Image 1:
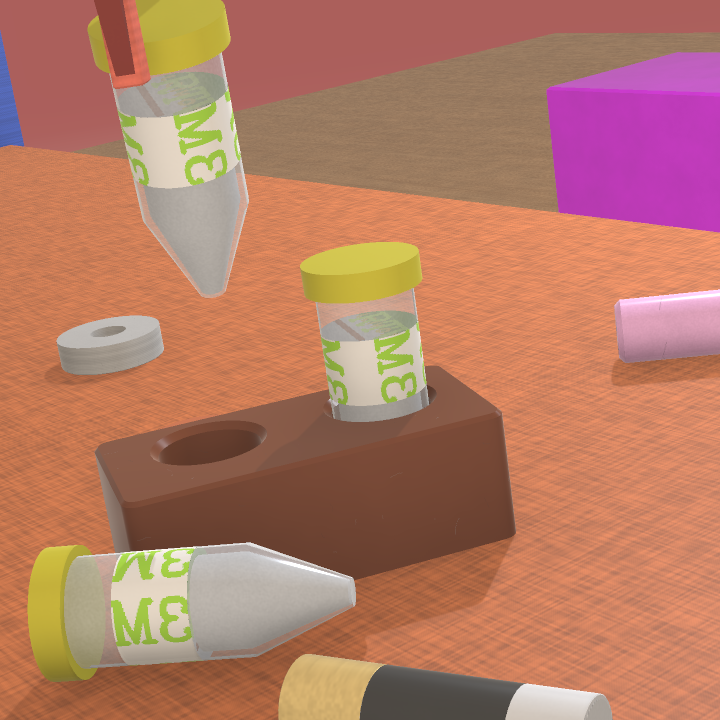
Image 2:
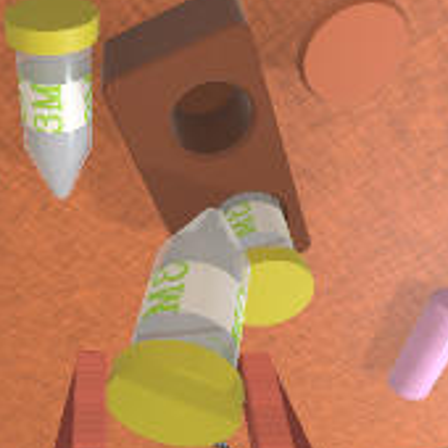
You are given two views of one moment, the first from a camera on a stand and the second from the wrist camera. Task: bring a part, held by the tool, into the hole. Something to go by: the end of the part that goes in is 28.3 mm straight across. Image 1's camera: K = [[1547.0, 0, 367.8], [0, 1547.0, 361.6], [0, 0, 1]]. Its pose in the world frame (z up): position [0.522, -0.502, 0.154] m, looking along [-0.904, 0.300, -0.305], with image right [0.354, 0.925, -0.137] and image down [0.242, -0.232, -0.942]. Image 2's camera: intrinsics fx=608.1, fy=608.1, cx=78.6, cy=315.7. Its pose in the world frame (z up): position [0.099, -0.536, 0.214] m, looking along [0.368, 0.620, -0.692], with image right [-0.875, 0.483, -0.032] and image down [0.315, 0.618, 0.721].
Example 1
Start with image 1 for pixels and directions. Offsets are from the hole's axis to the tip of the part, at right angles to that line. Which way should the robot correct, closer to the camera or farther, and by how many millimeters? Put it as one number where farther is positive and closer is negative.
+5.7 mm

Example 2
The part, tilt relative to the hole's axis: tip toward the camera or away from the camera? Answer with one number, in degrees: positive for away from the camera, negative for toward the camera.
14

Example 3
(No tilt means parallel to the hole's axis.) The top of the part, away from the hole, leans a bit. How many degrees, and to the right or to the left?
2° to the left

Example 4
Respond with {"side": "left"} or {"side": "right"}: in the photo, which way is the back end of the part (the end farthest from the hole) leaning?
{"side": "left"}

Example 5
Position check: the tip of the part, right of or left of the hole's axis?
right

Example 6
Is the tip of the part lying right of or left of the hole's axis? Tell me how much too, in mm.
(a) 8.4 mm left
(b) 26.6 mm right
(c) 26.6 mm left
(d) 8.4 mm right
d

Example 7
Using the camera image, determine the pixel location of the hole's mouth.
[208, 442]

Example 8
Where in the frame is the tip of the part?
[212, 291]

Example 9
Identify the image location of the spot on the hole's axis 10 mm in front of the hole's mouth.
[202, 409]

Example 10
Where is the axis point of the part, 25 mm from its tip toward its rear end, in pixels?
[195, 209]

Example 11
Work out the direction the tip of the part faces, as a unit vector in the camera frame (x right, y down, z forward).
[0.12, 0.84, 0.53]

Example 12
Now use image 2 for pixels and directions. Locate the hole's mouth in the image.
[211, 122]

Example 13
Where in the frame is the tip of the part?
[213, 216]

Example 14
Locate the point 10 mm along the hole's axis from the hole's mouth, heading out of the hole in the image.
[214, 136]

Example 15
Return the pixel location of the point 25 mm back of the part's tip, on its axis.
[202, 267]

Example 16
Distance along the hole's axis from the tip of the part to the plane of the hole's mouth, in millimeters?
44.5 mm

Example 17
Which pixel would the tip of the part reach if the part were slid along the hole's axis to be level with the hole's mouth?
[199, 145]

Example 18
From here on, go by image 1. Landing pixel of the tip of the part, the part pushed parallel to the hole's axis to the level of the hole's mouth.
[239, 443]
